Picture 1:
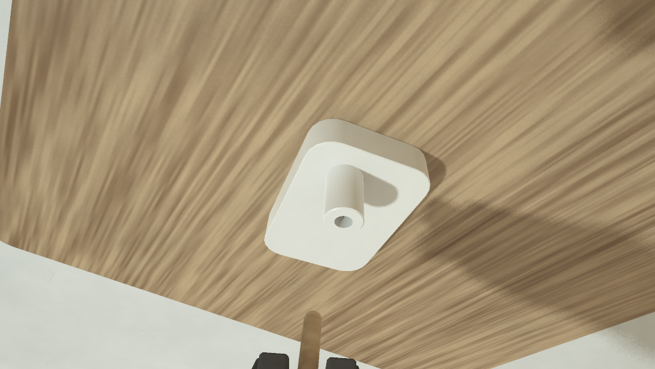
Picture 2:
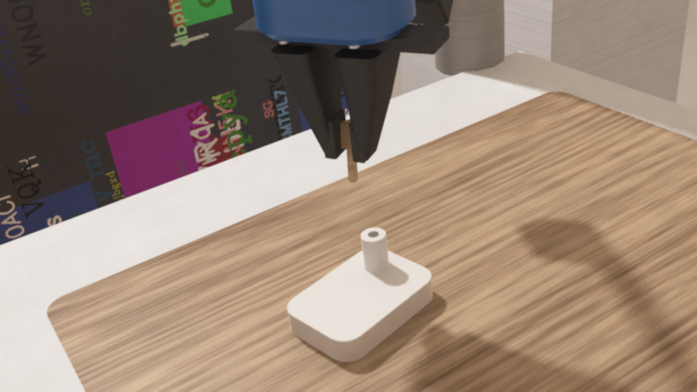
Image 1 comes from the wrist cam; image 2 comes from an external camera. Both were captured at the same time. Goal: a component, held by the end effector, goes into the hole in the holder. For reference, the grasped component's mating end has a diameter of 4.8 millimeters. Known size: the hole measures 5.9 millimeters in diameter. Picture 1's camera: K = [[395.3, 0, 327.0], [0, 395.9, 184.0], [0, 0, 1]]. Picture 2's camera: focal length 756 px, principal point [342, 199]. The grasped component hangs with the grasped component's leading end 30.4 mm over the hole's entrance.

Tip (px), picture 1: [313, 312]
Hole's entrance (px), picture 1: [343, 222]
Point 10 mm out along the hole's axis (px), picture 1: [343, 247]
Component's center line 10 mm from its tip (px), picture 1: [310, 346]
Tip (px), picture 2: [353, 182]
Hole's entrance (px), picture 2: [373, 234]
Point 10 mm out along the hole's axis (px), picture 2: [371, 217]
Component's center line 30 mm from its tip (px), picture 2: [350, 124]
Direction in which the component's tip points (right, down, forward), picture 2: [0.06, 0.92, 0.38]
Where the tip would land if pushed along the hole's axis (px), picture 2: [359, 233]
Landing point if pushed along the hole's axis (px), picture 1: [320, 223]
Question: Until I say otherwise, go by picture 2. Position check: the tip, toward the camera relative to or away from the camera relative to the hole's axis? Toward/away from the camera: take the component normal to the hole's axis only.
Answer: Away
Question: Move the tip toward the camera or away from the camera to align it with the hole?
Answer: Toward
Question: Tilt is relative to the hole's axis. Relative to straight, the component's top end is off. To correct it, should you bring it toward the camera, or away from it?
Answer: toward
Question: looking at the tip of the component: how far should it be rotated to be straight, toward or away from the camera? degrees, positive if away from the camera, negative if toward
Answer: +9°
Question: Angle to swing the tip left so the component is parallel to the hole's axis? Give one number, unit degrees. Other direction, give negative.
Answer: -3
